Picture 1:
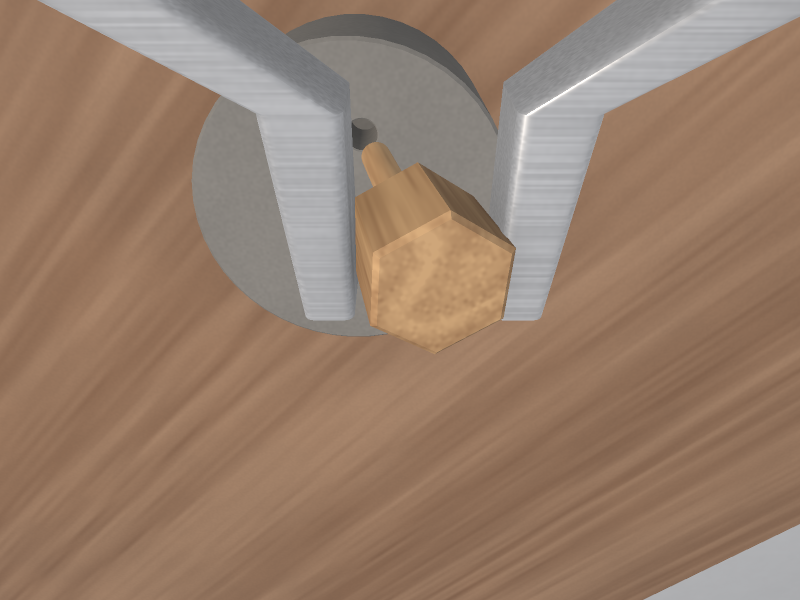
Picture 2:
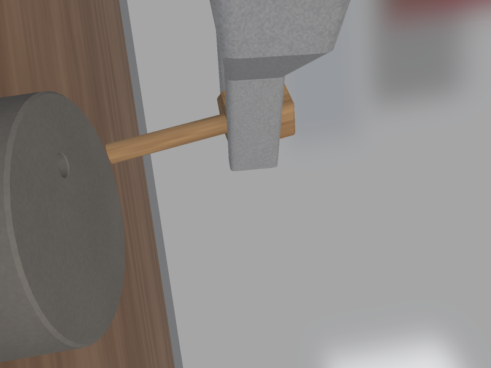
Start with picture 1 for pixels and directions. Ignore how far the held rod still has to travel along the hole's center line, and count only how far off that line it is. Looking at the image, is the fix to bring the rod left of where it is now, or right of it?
The fix is to bring it left.
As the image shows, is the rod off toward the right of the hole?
Yes
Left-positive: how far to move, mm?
2.4 mm
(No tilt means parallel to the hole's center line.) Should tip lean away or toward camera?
toward
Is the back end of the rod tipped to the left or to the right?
right
